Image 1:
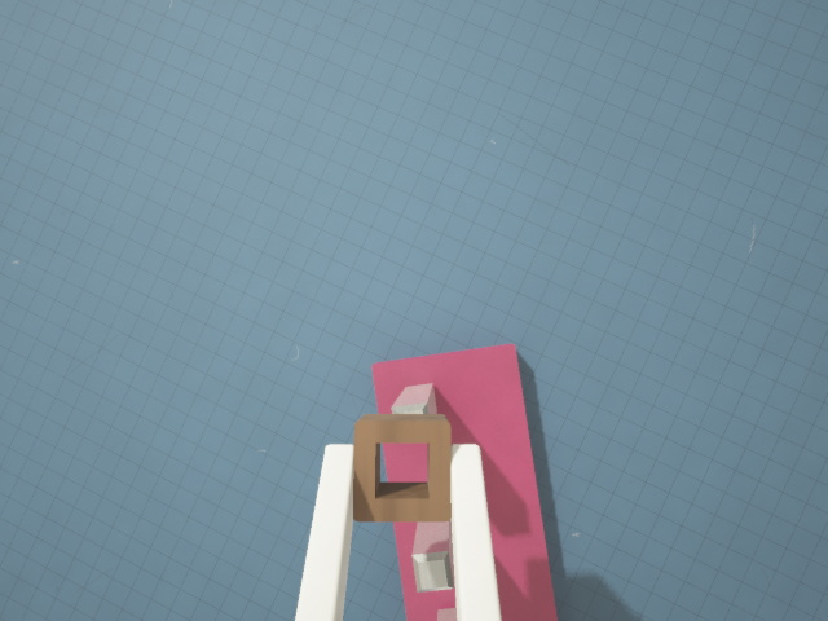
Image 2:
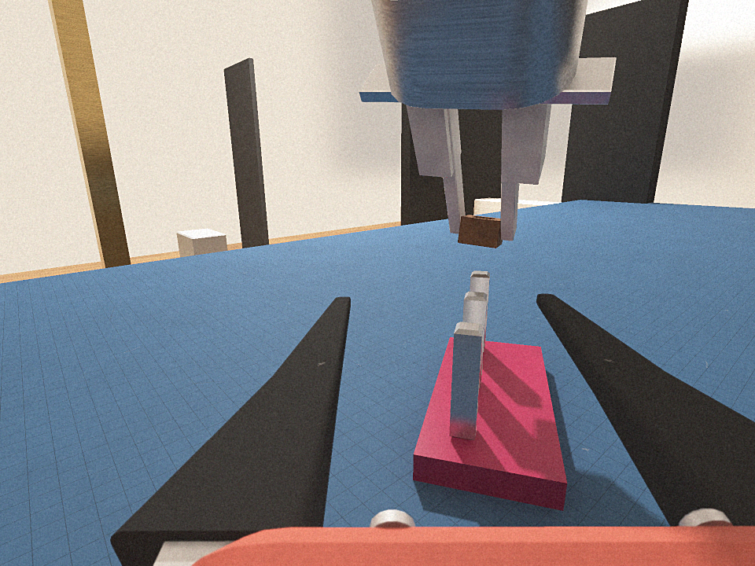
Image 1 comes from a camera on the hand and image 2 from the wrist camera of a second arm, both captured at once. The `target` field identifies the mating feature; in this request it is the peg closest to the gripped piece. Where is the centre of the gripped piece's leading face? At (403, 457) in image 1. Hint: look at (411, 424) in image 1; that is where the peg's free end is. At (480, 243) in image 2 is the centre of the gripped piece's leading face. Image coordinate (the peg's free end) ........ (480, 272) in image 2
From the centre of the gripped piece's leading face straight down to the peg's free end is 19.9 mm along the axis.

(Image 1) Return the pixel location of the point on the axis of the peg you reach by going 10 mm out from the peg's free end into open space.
(408, 431)
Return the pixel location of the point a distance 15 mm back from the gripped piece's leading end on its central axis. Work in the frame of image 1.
(402, 469)
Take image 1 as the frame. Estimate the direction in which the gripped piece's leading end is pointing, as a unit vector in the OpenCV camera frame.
[0.00, 0.11, 0.99]
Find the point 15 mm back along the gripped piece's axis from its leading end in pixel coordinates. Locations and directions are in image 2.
(483, 219)
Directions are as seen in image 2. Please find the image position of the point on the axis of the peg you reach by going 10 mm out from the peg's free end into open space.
(481, 257)
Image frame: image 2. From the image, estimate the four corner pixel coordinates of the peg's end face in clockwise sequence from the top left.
(474, 270), (487, 271), (486, 274), (473, 273)
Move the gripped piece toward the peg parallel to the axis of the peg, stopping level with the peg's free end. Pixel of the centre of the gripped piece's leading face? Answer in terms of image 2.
(478, 274)
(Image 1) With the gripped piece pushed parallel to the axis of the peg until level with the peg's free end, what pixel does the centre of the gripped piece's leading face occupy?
(409, 440)
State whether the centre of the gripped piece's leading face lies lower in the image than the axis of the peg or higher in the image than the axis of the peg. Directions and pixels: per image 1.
lower
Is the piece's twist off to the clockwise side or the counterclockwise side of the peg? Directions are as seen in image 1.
clockwise
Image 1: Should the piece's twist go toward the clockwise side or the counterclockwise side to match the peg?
counterclockwise
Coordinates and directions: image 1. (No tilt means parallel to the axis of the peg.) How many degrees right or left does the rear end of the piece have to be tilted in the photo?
4° left.
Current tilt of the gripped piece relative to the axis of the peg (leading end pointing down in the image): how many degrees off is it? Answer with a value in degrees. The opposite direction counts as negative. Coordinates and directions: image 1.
+4
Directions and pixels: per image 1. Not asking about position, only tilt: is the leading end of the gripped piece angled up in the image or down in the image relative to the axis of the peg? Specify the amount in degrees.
down, 4°
